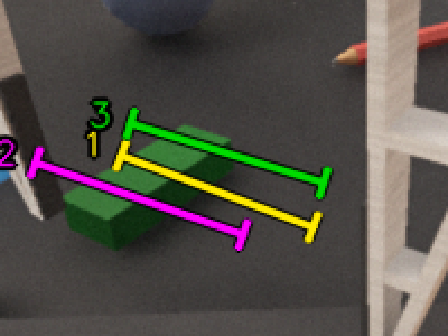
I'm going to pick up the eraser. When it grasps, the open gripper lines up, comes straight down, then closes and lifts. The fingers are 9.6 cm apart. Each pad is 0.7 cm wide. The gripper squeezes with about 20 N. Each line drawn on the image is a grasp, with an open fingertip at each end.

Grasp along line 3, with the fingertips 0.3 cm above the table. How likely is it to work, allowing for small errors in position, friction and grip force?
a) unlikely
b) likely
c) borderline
a
